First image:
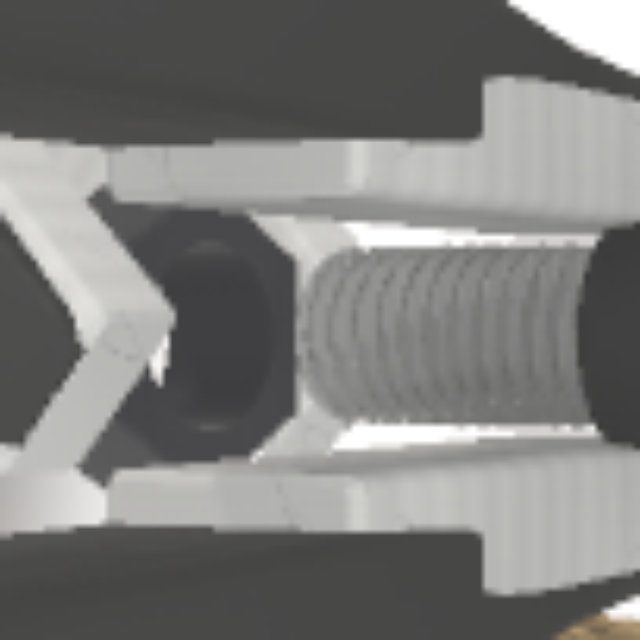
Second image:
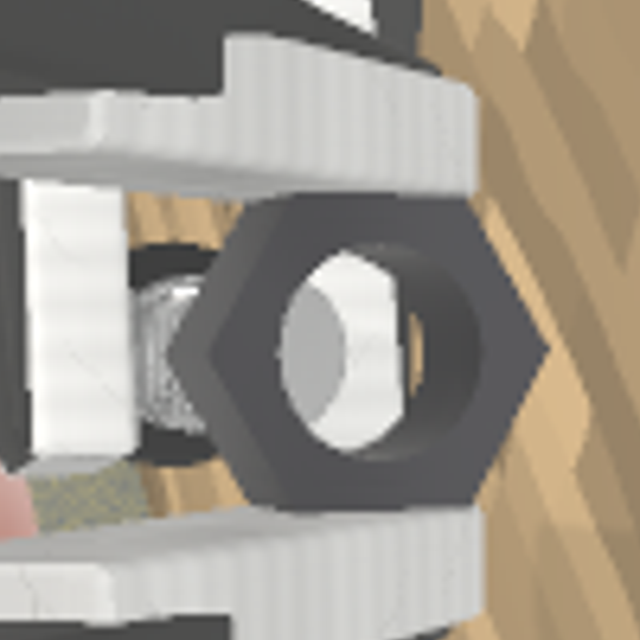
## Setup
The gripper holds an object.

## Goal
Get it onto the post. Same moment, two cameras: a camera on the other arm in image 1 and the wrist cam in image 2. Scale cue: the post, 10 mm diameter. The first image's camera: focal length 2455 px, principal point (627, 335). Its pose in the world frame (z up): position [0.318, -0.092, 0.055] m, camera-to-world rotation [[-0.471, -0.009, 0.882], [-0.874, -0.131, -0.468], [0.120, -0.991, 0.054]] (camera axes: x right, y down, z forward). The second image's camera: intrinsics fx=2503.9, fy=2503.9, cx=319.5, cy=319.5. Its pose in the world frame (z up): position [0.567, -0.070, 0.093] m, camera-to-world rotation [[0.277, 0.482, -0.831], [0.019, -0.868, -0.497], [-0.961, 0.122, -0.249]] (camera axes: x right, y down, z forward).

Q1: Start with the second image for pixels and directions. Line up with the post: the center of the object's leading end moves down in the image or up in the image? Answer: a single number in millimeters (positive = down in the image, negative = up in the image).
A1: 0
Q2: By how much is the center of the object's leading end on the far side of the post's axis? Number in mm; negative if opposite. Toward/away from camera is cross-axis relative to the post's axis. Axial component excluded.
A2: 0
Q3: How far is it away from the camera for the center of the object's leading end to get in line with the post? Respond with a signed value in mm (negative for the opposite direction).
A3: 0
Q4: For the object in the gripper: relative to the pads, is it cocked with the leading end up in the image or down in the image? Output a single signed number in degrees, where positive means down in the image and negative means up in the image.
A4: 0
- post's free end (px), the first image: (346, 335)
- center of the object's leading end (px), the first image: (212, 337)
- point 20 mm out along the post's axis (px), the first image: (88, 335)
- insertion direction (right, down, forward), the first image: [0.85, 0.00, -0.53]
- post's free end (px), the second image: (270, 353)
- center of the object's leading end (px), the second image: (327, 352)
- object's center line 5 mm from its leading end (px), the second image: (358, 352)
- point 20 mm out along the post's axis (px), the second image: (390, 351)
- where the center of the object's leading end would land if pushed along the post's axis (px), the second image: (271, 353)
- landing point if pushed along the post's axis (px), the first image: (346, 337)
